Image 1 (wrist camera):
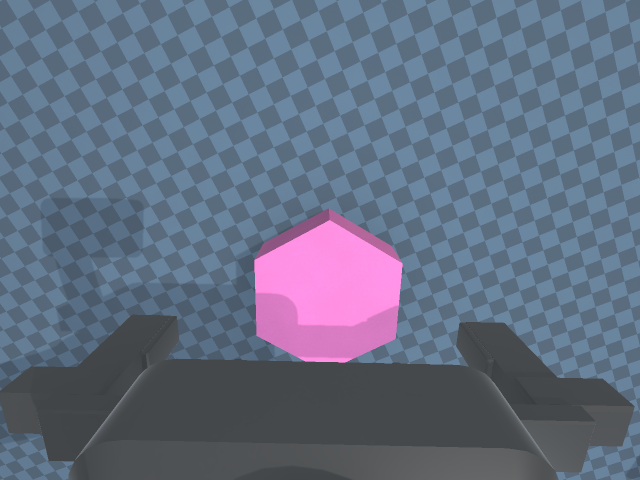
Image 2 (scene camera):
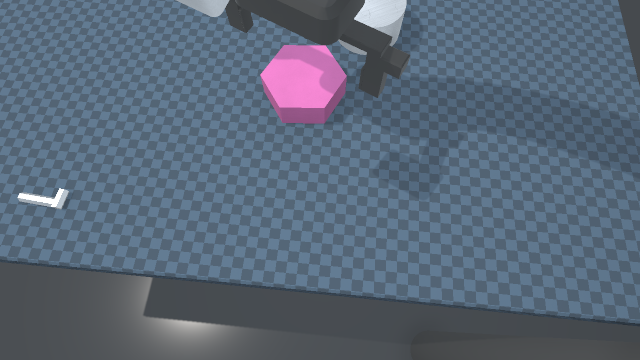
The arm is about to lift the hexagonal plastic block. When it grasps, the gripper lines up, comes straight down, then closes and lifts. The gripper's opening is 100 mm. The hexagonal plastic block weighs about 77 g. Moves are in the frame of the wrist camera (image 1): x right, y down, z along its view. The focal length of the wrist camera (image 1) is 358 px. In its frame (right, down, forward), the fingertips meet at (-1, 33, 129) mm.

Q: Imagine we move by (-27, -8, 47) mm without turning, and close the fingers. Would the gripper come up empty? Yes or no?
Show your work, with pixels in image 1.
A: Open fingertips: (161, 287) and (365, 291)
Their height above the table: 7 mm
Way in: a finger hits the hexagonal plastic block at (398, 298).
Answer: Yes

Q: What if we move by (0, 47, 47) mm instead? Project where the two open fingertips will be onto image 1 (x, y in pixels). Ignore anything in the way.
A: (216, 400) and (420, 404)

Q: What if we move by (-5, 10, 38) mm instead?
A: (200, 330) and (415, 334)

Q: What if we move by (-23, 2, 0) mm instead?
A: (115, 332) and (393, 338)

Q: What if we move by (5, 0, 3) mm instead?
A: (196, 326) and (467, 332)

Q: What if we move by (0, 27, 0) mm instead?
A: (178, 402) and (457, 409)

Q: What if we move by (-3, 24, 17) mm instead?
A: (187, 376) and (433, 381)
